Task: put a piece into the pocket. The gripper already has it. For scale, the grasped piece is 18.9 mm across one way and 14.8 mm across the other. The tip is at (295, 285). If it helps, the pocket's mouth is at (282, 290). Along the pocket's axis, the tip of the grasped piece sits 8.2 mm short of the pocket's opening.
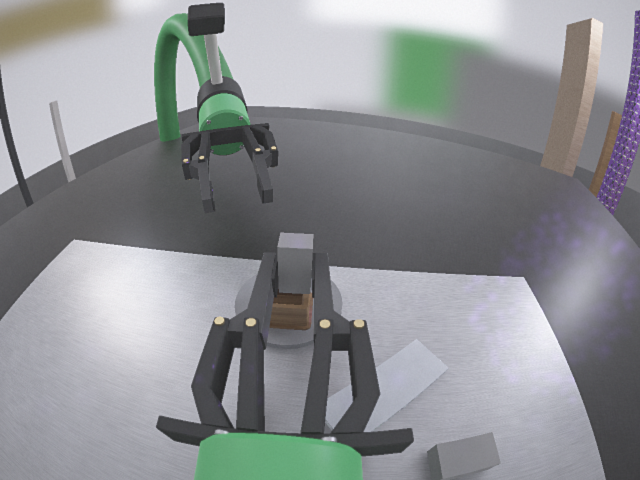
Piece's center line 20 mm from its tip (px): (295, 259)

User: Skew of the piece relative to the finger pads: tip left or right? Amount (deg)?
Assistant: 3.5° left
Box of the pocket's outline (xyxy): [259, 277, 304, 303]
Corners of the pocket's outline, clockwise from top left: (265, 277), (304, 279), (301, 303), (259, 301)

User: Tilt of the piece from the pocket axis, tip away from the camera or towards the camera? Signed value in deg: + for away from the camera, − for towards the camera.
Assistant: -1.6

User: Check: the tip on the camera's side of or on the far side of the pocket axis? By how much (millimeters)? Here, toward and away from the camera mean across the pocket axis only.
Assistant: 4.7 mm to the camera's side

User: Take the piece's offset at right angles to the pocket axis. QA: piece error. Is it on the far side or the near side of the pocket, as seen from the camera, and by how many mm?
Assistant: Near side, 4.7 mm
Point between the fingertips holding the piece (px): (296, 262)
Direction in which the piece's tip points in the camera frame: [-0.06, 0.84, 0.54]
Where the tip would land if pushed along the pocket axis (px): (295, 294)
